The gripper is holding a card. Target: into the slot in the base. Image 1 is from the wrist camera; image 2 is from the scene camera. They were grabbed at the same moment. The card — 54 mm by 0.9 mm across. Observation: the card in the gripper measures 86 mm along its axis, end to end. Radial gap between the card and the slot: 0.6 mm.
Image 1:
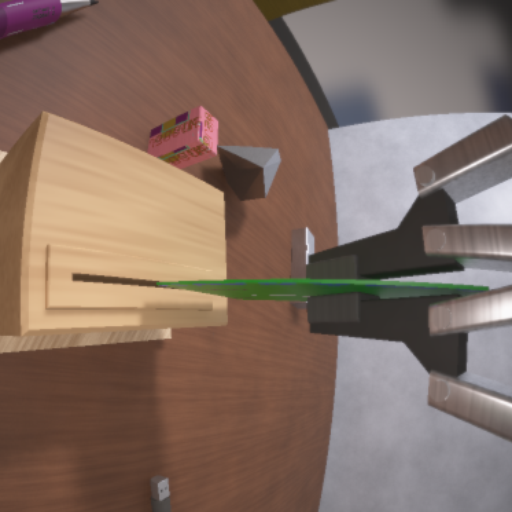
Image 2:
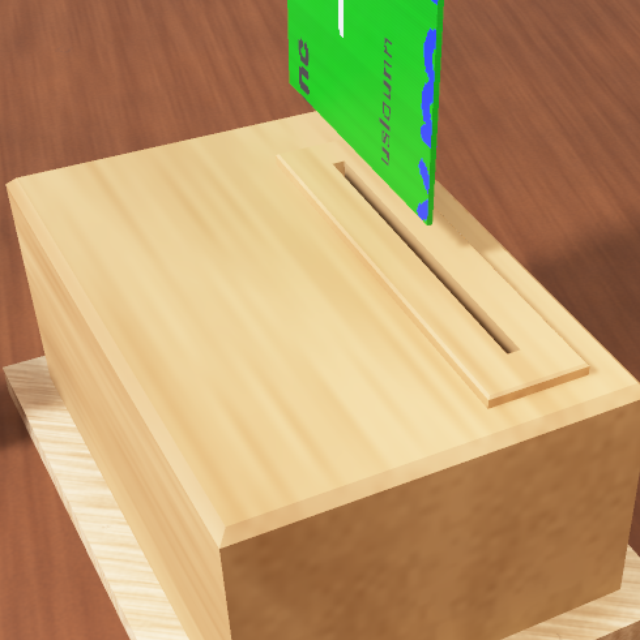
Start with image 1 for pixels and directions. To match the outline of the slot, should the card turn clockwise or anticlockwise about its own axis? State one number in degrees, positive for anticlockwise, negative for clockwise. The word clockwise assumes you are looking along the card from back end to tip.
2
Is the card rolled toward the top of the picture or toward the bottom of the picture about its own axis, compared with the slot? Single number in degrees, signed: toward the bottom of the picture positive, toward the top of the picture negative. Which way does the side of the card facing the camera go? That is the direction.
-2
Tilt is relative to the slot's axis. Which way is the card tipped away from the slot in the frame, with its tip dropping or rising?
rising
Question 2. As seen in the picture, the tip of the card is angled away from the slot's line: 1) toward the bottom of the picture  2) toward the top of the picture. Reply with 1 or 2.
2
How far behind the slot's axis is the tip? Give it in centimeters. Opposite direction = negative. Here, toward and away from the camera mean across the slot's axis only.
2.44
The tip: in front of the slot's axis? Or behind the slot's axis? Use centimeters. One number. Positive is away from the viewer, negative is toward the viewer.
2.44
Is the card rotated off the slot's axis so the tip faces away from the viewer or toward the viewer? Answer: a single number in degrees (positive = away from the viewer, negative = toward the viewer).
-3
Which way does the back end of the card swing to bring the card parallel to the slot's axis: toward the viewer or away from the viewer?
Toward
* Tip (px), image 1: [205, 292]
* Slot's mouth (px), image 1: [149, 283]
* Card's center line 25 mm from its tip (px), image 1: [269, 292]
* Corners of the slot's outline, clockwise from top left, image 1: [73, 272], [202, 286], [202, 291], [73, 281]
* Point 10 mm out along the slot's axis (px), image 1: [173, 280]
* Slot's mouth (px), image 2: [418, 249]
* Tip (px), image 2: [354, 148]
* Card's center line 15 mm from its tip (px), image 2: [355, 56]
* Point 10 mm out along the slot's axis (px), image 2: [419, 190]
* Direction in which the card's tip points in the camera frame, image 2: [-0.08, 0.78, 0.62]
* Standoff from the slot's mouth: 0.34 cm
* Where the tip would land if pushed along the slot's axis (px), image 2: [355, 168]
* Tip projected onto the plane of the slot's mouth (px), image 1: [198, 292]
